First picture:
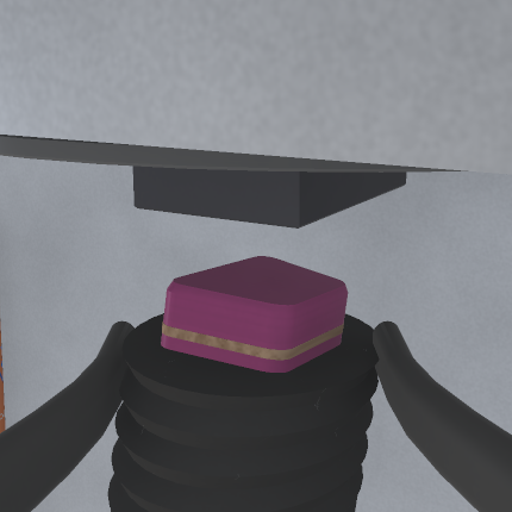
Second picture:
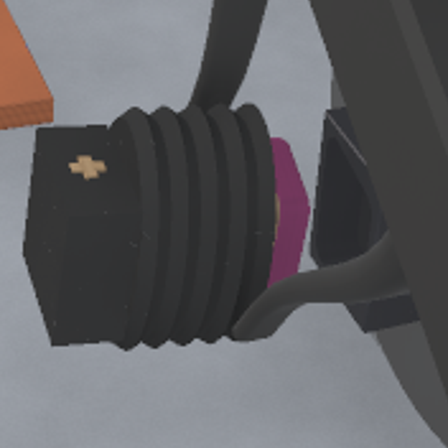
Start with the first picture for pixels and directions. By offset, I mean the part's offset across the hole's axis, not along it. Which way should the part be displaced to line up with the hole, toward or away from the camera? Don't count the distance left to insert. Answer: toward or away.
away
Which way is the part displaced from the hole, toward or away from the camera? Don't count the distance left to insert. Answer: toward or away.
toward
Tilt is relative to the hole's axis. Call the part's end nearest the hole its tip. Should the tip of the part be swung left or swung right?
It should be swung left.
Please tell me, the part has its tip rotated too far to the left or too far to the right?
Too far to the right.
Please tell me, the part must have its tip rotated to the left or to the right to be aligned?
To the left.
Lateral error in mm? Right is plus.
-1.8 mm
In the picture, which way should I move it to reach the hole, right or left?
right
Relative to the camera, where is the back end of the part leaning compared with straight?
Toward the camera
